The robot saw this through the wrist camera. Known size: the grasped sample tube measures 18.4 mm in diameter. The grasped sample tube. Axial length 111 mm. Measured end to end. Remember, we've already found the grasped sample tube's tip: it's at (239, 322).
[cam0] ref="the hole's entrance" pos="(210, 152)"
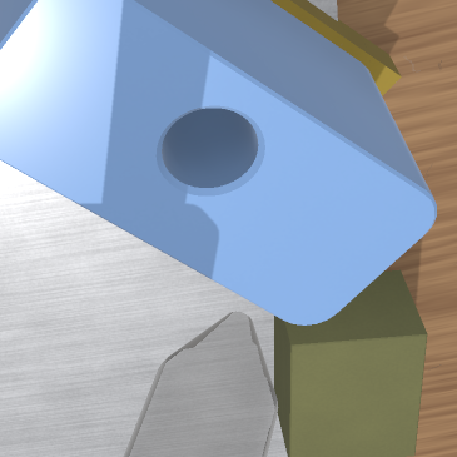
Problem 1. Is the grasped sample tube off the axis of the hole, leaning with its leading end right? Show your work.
Leading end at (239, 322)
20 mm back along its center line: (210, 412)
If it were straight, that would be at (259, 419)
The difference has a component of 46.8 px left
At about 6.96 px/mm, that's 46.8 / 6.96 = 6.7 mm
Its back end leans asin(6.7 / 20) = 20° that way, so its leading end points right
Final answer: yes
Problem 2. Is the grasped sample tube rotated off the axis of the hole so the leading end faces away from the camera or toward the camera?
away
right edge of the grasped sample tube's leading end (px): (253, 323)
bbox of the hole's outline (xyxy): [162, 111, 259, 191]
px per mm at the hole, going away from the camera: 4.1
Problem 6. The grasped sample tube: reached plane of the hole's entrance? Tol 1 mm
no
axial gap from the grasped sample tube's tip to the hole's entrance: 48.6 mm
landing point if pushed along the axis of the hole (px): (203, 152)
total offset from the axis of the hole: 1.5 mm
